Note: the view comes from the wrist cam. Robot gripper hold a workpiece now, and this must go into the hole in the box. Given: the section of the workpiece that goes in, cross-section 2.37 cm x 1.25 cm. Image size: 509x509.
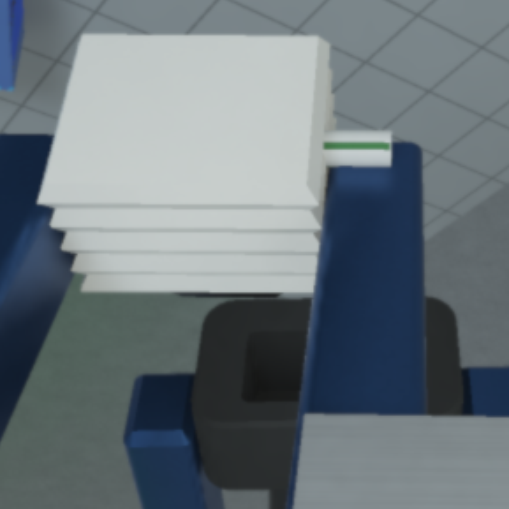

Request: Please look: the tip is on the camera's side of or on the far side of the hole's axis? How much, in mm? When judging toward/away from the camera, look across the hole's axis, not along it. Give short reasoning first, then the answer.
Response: Tip at (232, 276), hole at (321, 364)
Gap along the axis ≈ 30.2 mm
Pushed straight in, it lands at (249, 398)
Its miss has a component of 25.2 px towards the camera
Scale that way ≈ 4.71 px/mm
Offset = 25.2 / 4.71 = 5.4 mm
=> 5.4 mm to the camera's side
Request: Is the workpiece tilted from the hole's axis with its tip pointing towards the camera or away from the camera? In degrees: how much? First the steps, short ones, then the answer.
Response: Tip at (232, 276)
30 mm back along its center line: (201, 157)
If it were straight, that would be at (211, 120)
The difference has a component of 31.8 px towards the camera
At about 4.88 px/mm, that's 31.8 / 4.88 = 6.5 mm
Its rear end leans asin(6.5 / 30) = 13° that way, so its tip points away from the camera
=> 13 deg away
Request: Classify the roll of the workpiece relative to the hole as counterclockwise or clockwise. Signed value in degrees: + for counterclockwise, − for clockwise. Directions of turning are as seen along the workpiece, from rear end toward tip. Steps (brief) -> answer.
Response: Across its tip, its midline runs from (186, 275) to (278, 276)
Matched to the hole, that would run from (186, 277) to (278, 274)
So it's rolled about 2° clockwise
=> -2
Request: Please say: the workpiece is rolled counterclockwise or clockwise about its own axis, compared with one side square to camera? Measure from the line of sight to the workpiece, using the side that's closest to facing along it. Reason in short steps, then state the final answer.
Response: Across its tip, its midline runs from (186, 275) to (278, 276)
Square to the camera, that would run from (187, 288) to (277, 263)
So it's rolled about 18° clockwise
=> clockwise
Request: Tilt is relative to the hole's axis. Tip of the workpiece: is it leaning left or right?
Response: Right.
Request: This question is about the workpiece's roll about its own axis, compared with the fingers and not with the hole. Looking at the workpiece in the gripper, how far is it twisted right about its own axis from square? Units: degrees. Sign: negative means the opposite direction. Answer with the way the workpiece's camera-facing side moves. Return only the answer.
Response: 0
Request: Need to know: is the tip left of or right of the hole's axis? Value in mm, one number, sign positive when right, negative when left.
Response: -12.7
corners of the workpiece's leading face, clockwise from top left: (189, 254), (280, 255), (276, 297), (183, 297)
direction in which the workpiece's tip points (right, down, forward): [-0.01, 0.60, 0.80]
